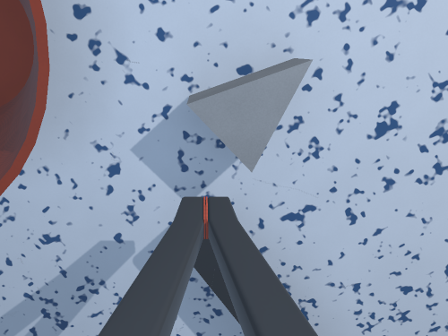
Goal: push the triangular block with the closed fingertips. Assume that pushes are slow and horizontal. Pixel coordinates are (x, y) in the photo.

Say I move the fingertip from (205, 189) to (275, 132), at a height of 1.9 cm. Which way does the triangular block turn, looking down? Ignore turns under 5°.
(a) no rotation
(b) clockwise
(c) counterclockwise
c
